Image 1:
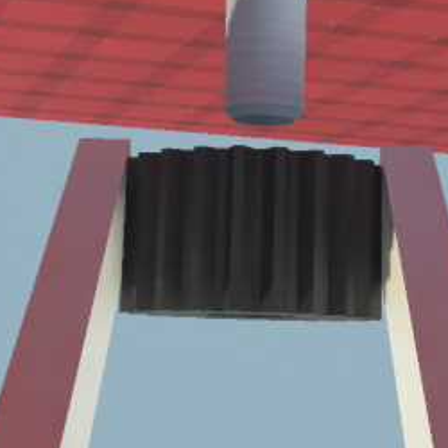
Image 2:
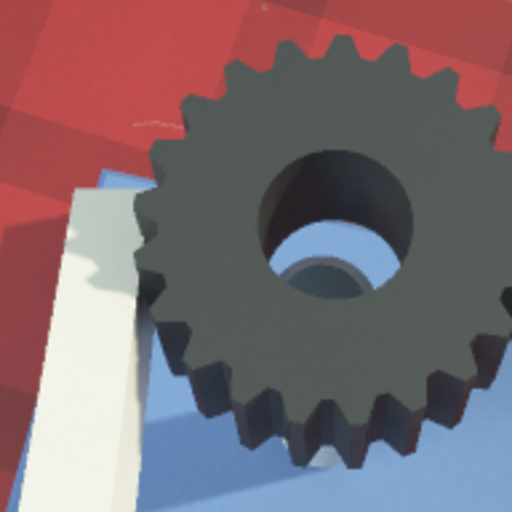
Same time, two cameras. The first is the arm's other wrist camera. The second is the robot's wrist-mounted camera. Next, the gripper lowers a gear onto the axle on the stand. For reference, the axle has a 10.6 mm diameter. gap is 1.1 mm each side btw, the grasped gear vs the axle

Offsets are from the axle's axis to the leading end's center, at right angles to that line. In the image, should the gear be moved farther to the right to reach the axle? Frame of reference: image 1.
Yes

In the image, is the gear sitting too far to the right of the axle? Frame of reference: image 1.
No
